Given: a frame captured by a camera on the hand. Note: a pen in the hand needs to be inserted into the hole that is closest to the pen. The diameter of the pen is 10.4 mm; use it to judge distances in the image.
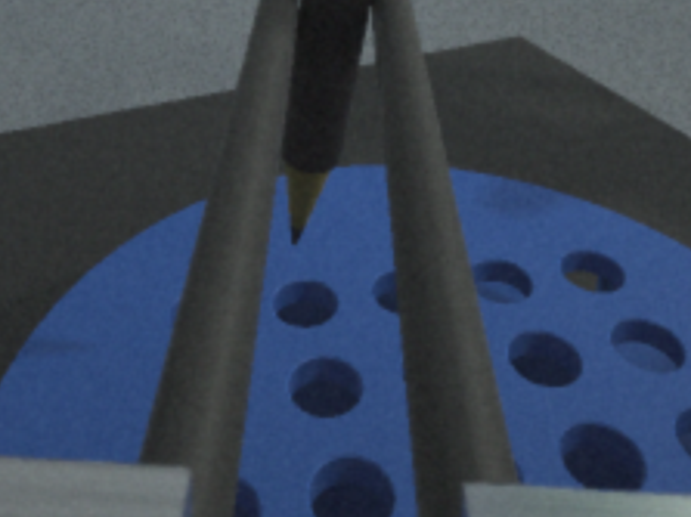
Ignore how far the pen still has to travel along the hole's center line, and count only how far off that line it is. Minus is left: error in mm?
-6 mm

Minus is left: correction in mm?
6 mm

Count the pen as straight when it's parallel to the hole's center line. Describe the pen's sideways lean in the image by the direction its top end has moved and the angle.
Right, 7°

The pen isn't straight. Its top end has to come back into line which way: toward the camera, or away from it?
away

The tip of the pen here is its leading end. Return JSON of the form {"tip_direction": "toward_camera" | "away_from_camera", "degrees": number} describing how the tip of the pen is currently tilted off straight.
{"tip_direction": "away_from_camera", "degrees": 14}
